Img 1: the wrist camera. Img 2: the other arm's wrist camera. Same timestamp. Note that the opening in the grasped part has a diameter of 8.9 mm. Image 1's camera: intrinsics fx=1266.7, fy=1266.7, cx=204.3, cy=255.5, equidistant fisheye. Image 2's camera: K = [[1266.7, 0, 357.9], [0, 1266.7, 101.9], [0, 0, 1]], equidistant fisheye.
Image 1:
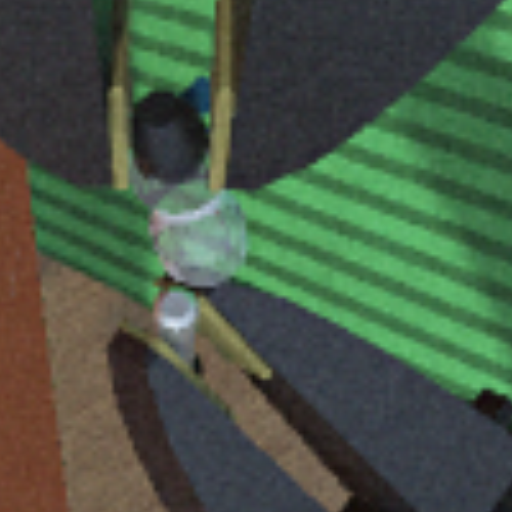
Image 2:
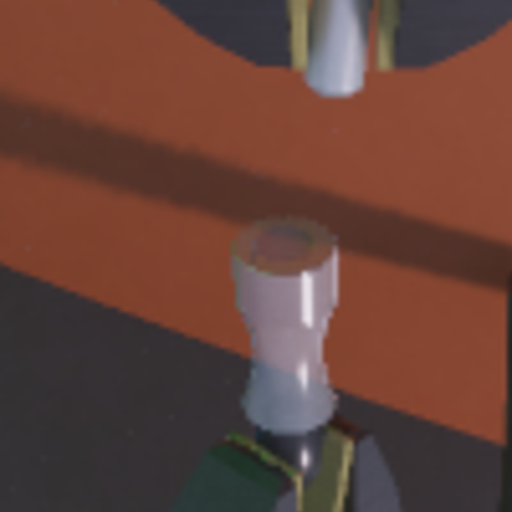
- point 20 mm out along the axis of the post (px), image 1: (177, 265)
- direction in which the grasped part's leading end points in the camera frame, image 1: [0.11, 0.35, 0.93]
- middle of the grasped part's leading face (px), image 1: (203, 244)
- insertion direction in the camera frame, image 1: [-0.04, 0.37, 0.93]
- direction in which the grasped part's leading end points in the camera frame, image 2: [0.01, -0.88, -0.48]
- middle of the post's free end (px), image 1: (175, 305)
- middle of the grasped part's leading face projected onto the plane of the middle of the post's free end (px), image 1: (198, 293)

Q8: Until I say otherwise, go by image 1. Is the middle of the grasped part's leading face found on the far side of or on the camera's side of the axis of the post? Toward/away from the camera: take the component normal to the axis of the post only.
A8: far side

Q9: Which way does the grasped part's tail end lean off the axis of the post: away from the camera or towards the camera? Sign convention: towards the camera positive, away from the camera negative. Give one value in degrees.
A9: 1.3
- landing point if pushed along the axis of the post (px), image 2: (300, 92)
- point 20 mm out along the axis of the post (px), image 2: (317, 217)
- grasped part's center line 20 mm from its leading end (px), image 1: (188, 197)
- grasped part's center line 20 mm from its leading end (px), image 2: (287, 349)
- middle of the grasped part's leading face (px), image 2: (284, 244)
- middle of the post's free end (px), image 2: (332, 90)

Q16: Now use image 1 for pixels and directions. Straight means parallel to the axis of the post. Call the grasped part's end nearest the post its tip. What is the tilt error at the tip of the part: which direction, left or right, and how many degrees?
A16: Right, 8.5°

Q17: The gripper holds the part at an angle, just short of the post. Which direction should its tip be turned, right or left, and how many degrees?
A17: Left, 8.5 degrees
